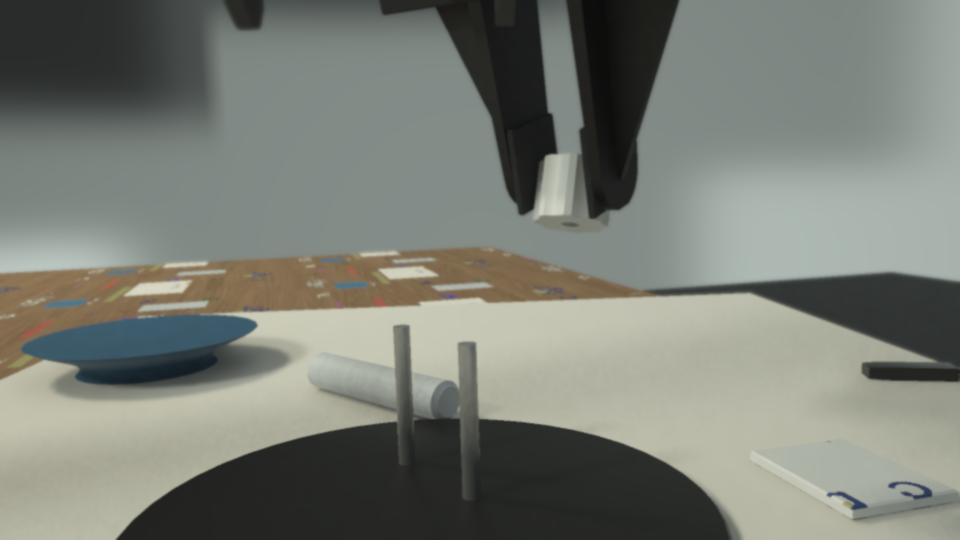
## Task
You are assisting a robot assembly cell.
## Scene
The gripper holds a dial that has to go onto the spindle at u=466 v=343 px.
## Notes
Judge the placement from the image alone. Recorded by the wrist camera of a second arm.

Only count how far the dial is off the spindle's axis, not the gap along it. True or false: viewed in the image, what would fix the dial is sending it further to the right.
False

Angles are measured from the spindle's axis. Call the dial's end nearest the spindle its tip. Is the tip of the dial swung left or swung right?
It's swung left.

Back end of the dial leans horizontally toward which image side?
Right

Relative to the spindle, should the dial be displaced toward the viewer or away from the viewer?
Toward the viewer

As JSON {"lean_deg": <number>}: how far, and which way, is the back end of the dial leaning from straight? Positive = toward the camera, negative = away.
{"lean_deg": -16}
